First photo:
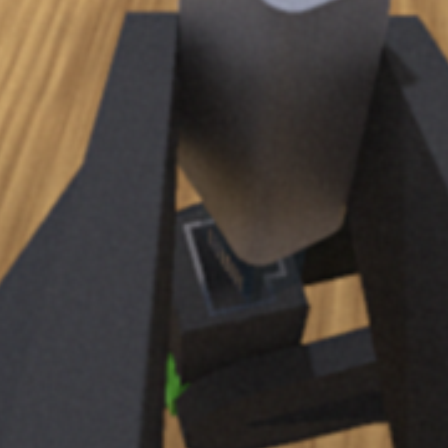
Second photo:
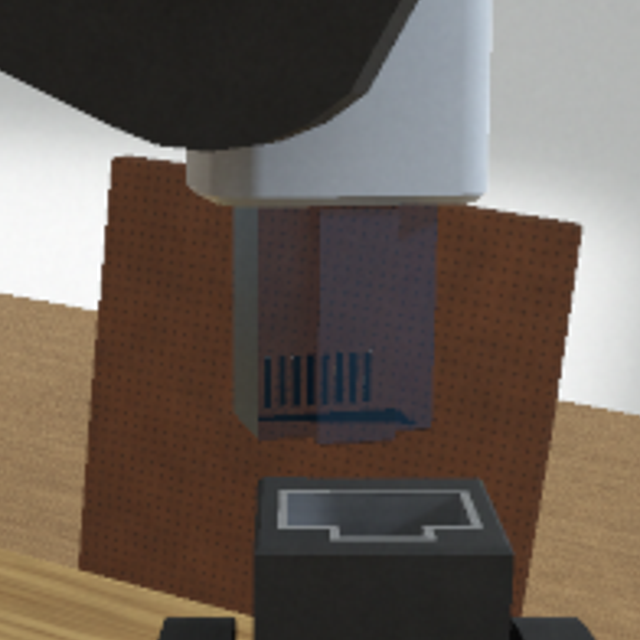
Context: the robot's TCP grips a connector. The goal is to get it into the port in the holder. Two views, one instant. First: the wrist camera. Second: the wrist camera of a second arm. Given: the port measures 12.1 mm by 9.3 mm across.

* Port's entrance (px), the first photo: [229, 262]
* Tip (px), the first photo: [249, 257]
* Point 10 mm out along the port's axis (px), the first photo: [233, 220]
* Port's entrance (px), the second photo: [377, 509]
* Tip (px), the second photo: [331, 423]
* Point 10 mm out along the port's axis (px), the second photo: [380, 365]
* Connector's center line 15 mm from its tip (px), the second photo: [334, 196]
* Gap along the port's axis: 6.3 mm
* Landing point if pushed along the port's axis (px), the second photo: [330, 515]
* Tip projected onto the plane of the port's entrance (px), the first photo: [245, 283]
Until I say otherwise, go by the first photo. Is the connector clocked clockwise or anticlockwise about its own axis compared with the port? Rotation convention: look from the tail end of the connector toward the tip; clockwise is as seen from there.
Anticlockwise
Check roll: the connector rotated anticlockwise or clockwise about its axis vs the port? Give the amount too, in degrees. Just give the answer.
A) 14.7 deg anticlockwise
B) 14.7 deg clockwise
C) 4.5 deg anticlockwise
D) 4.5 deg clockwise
A
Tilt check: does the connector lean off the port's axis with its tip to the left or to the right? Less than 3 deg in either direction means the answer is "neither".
neither
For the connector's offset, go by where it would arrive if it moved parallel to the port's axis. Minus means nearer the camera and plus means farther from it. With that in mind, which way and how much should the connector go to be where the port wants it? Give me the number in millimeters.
+2.6 mm
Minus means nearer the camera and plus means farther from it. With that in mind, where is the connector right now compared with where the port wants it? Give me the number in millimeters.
-2.6 mm
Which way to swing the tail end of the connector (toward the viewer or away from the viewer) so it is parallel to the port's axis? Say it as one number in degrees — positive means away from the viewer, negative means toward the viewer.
0.0
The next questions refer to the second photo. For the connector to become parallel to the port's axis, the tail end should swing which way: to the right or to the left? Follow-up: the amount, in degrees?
0.0 deg
